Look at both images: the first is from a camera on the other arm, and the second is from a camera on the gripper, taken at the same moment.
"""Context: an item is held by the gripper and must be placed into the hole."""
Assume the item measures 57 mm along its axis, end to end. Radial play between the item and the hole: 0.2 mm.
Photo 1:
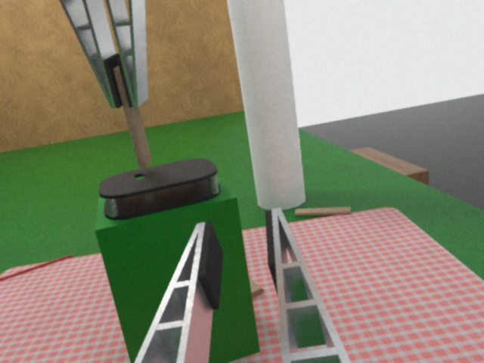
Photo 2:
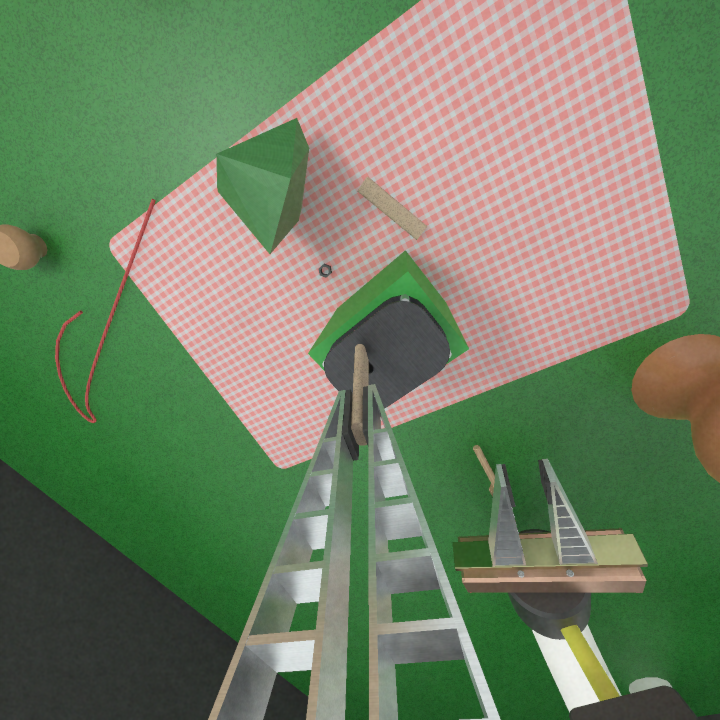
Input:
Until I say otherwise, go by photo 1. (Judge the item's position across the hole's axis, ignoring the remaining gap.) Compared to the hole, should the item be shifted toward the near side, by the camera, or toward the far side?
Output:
Toward the near side, 7 mm.

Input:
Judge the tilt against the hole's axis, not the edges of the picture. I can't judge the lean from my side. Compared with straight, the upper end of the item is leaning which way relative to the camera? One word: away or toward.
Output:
toward

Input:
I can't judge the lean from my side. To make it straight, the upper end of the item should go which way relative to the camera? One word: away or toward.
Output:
away

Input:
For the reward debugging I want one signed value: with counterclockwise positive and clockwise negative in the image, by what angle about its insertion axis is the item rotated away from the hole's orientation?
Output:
-27.1°

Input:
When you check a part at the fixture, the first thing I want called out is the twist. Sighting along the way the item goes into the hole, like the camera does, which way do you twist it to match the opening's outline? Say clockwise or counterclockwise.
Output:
counterclockwise
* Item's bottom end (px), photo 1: (145, 163)
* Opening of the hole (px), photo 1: (139, 176)
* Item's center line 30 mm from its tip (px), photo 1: (133, 115)
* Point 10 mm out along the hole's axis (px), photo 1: (135, 159)
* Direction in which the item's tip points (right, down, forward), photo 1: [0.11, 0.87, 0.47]
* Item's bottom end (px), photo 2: (361, 354)
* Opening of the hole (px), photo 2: (364, 364)
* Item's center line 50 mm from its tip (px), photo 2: (360, 420)
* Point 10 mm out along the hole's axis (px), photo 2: (362, 372)
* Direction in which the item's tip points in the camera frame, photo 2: [0.01, -0.55, 0.84]
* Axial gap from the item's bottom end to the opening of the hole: 0.005 m
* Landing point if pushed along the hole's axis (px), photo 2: (362, 350)
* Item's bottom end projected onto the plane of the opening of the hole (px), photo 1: (147, 171)

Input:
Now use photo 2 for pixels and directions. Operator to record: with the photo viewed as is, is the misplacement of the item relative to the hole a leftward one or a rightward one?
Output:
Leftward

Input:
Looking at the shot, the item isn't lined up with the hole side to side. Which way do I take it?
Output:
Right
